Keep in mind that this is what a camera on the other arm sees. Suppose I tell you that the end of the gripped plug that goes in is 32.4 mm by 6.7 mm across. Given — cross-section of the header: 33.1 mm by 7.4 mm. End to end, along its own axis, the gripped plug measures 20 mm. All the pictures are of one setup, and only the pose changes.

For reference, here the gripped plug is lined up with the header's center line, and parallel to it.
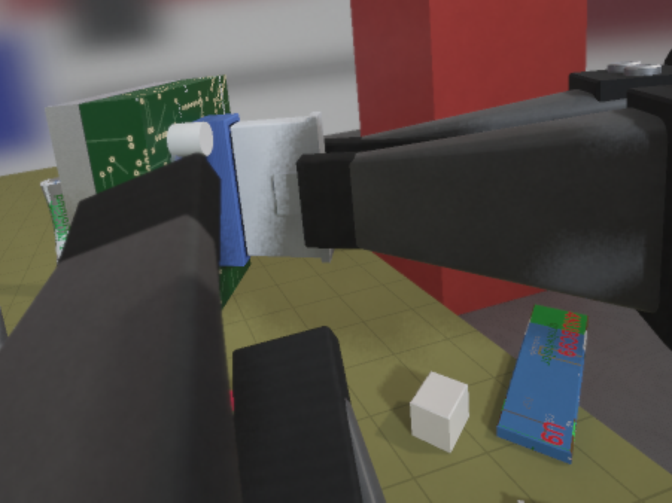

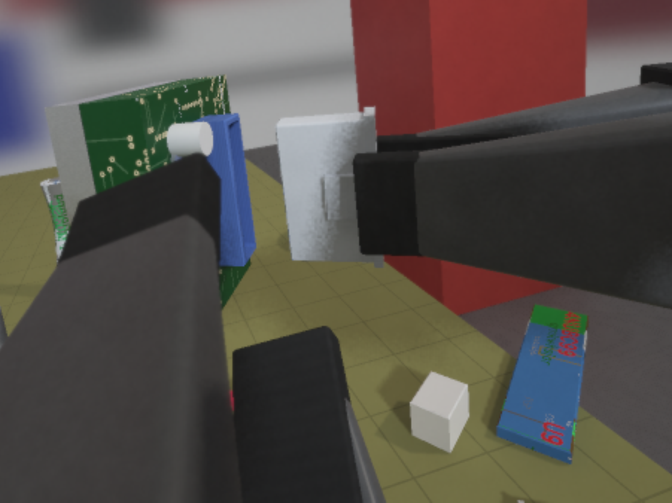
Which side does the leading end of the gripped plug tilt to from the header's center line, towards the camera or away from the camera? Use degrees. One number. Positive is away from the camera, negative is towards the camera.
-3
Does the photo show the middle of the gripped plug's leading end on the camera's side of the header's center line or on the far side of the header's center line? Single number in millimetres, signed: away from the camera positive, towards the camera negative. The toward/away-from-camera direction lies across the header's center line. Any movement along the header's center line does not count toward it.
-4
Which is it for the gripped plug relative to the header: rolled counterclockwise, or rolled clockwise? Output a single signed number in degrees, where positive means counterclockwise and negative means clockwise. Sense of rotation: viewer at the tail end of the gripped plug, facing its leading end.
5
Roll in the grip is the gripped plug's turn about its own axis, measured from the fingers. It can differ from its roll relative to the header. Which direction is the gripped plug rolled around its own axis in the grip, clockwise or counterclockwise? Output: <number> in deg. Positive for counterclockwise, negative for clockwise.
5
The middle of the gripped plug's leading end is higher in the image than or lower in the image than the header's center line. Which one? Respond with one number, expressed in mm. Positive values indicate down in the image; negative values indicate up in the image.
1
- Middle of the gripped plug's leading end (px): (286, 190)

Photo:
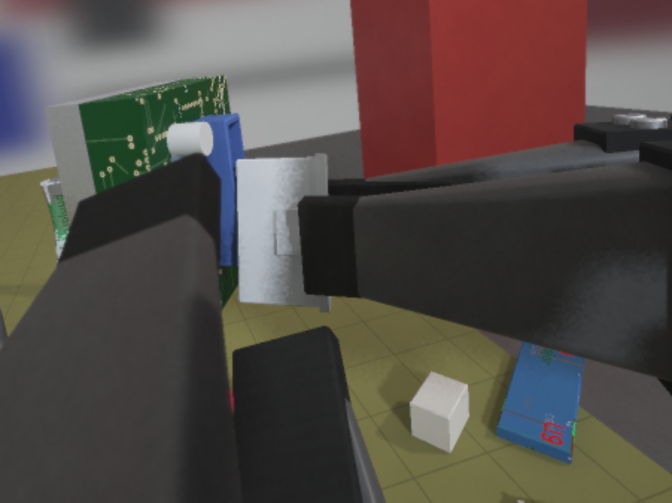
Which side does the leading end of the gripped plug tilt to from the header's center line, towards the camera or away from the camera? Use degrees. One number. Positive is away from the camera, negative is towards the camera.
-4
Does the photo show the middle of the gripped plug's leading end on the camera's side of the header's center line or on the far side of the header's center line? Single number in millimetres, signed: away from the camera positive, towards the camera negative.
-3
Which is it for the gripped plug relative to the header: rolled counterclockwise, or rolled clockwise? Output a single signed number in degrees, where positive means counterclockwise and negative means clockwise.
-17
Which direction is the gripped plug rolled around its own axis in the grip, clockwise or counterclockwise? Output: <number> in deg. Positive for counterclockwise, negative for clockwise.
-12
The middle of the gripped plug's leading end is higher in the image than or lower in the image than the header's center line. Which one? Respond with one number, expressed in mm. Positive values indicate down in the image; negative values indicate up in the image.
9
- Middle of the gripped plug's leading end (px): (240, 228)

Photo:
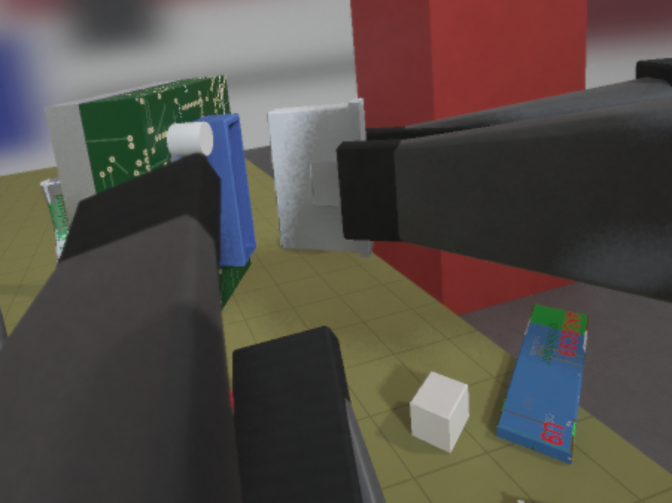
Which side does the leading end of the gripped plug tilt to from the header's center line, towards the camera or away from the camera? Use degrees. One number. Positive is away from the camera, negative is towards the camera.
3
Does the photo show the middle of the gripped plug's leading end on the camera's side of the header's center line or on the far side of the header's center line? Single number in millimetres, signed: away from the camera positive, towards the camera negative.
-1
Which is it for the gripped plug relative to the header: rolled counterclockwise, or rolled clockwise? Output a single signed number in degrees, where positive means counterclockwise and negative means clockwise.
-2
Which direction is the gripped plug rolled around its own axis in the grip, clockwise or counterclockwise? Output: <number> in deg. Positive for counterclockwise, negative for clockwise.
0
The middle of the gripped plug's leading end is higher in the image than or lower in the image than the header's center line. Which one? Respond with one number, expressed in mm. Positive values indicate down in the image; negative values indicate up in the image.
-2
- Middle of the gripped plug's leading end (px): (278, 178)

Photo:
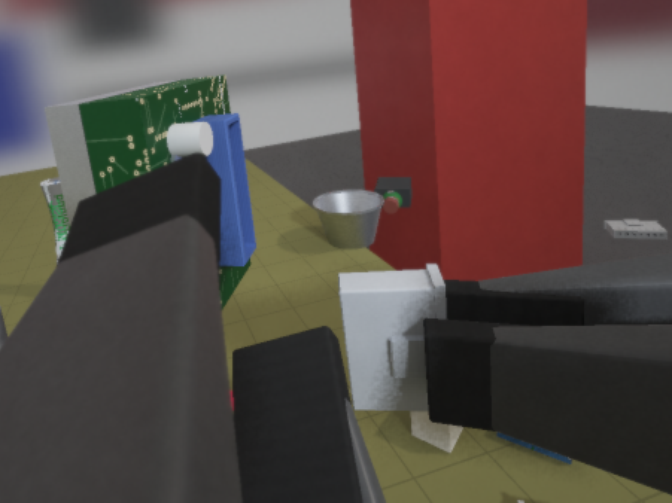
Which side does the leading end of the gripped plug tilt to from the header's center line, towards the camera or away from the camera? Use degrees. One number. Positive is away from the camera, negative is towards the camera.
-7
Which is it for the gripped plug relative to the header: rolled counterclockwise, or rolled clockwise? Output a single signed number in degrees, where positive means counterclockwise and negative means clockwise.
8
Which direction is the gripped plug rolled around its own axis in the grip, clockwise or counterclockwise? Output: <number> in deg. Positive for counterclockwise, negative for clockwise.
8
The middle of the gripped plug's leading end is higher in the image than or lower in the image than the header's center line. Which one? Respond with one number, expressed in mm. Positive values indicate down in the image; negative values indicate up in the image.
34
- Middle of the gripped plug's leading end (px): (345, 343)

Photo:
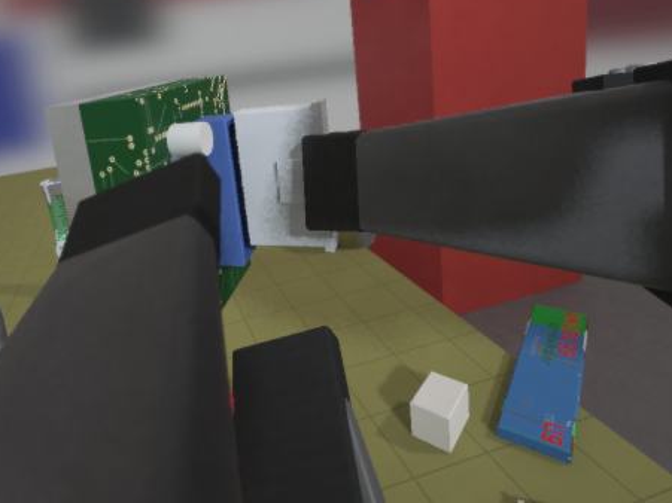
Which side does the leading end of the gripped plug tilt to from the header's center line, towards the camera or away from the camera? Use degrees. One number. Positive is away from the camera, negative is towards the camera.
0
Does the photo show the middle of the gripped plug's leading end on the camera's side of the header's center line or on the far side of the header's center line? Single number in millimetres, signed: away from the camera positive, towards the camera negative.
-1
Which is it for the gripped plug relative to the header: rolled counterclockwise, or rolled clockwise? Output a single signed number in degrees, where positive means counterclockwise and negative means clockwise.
-1
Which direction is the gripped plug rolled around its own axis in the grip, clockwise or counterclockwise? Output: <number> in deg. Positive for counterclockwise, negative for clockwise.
9
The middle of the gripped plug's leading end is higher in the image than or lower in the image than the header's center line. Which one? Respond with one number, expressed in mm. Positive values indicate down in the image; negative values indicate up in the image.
-3
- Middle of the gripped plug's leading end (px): (245, 177)

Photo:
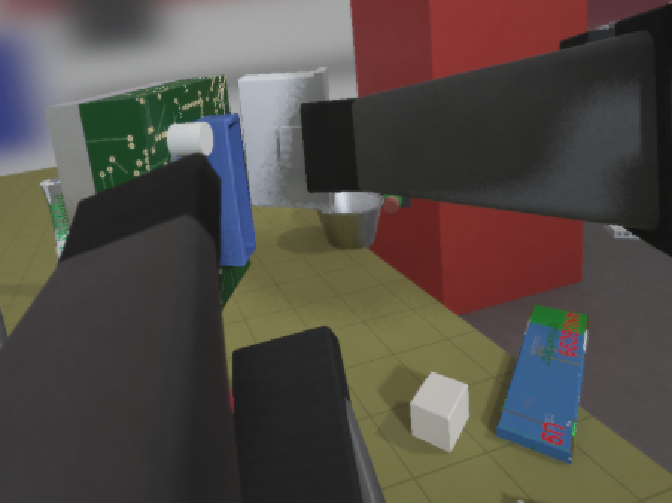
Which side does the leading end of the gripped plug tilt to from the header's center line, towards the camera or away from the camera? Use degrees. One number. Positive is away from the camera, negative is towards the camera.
0
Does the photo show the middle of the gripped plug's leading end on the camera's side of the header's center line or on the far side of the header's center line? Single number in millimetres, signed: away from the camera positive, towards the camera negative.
3
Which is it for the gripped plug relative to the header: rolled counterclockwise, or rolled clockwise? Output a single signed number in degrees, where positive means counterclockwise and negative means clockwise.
5
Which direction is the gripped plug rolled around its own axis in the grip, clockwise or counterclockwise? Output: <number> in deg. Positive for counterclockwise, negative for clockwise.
12
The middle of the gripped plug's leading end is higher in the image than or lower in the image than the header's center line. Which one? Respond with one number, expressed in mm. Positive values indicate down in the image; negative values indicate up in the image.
-12
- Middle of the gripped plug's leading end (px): (248, 141)

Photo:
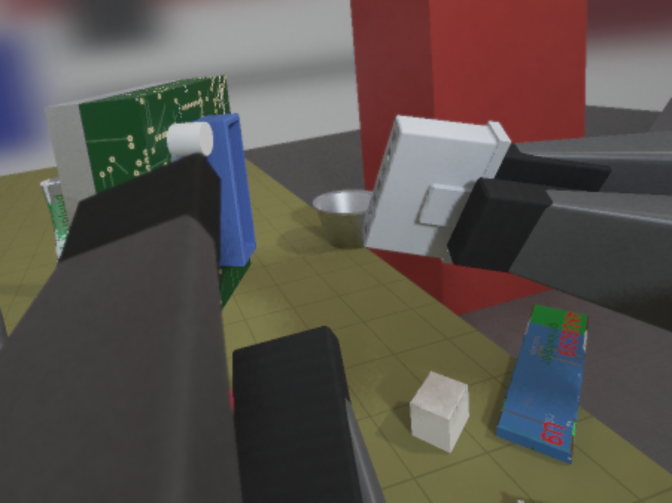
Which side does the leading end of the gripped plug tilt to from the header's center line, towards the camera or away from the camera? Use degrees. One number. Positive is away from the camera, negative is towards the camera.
-17
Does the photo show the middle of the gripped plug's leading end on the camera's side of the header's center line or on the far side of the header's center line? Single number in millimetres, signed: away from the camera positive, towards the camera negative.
0
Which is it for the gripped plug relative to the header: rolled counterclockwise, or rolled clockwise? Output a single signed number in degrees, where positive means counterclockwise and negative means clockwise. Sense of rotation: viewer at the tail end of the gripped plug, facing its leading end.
20
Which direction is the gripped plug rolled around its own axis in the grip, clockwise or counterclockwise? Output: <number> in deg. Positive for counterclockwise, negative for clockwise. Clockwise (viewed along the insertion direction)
0
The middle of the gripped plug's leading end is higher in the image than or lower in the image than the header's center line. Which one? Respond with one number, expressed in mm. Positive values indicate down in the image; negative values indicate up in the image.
0
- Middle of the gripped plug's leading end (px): (378, 185)
